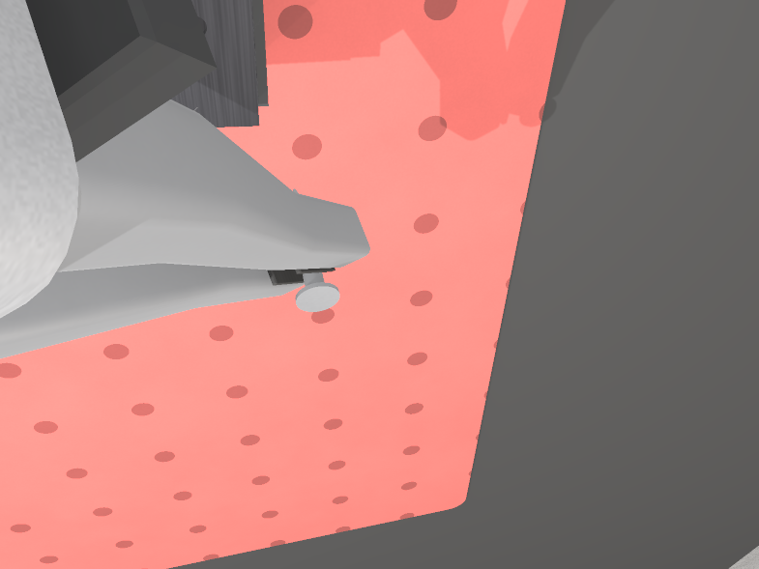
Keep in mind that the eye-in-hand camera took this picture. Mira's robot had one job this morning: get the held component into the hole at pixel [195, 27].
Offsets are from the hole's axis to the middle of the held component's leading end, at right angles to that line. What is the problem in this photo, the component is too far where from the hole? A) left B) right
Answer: B
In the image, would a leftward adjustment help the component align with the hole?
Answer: Yes
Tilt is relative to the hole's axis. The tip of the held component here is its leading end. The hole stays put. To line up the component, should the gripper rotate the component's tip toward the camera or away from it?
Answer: Rotate the tip 8.3° away from the camera.
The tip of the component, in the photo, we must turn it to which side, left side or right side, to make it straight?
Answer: right
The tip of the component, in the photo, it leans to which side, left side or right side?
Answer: left
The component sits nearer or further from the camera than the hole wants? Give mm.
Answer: Further, 33.1 mm.
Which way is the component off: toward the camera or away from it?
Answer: Away from the camera, 33.1 mm.
